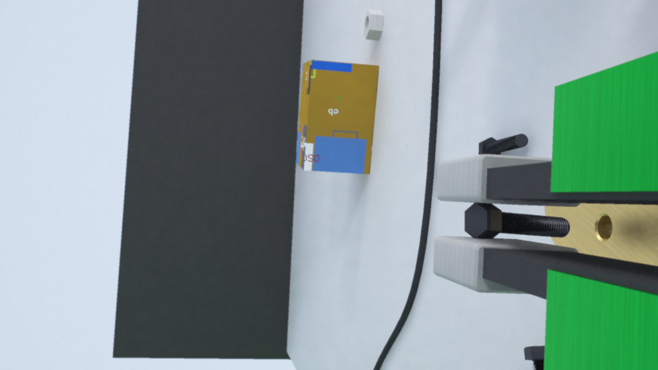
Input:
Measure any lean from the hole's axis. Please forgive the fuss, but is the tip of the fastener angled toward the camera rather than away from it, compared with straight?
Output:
No

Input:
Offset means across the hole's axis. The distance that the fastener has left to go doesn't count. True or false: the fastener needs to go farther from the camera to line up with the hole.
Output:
False
